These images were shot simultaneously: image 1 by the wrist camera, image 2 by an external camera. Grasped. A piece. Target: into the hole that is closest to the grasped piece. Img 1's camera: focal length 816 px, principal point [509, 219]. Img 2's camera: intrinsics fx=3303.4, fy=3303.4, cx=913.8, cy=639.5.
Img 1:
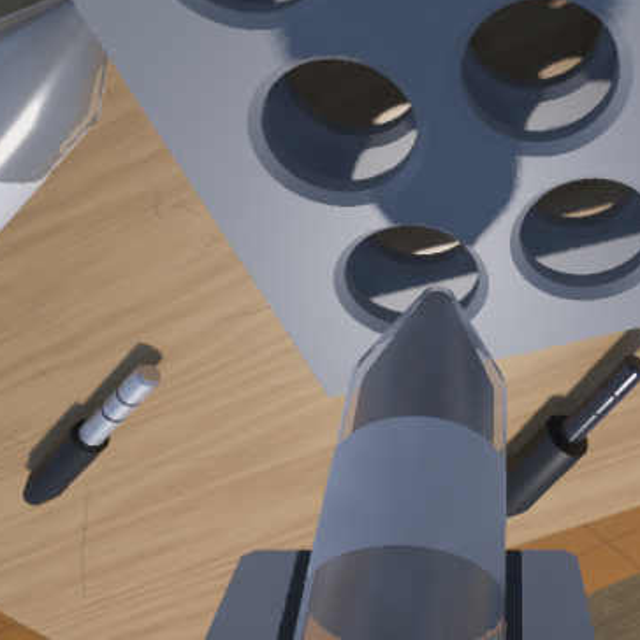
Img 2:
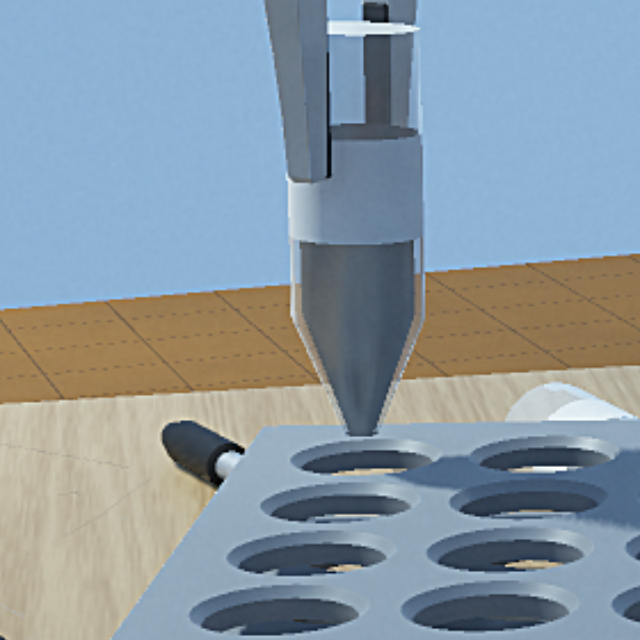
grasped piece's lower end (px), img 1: [438, 298]
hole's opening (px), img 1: [411, 284]
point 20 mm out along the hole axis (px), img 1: [403, 372]
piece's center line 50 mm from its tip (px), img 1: [407, 584]
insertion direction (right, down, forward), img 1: [-0.03, -0.60, 0.80]
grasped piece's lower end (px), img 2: [361, 433]
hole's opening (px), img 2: [366, 456]
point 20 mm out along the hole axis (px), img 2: [359, 345]
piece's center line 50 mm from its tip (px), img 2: [354, 145]
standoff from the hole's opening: 5.4 mm
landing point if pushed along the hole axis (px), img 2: [363, 463]
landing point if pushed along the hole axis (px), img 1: [439, 277]

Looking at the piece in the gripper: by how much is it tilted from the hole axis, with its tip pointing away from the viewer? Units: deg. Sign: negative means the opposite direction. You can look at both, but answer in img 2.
-1

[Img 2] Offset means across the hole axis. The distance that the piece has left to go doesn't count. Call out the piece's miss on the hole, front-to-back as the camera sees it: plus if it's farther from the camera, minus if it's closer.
-5.1 mm

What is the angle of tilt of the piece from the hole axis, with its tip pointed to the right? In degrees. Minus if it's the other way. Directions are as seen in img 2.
-2

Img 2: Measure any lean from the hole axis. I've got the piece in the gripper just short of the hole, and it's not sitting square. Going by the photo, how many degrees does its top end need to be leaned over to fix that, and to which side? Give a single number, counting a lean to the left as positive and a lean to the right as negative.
2°

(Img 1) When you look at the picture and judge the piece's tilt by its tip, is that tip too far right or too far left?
The tip is too far right.

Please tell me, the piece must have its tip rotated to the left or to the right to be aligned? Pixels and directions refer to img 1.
To the left.
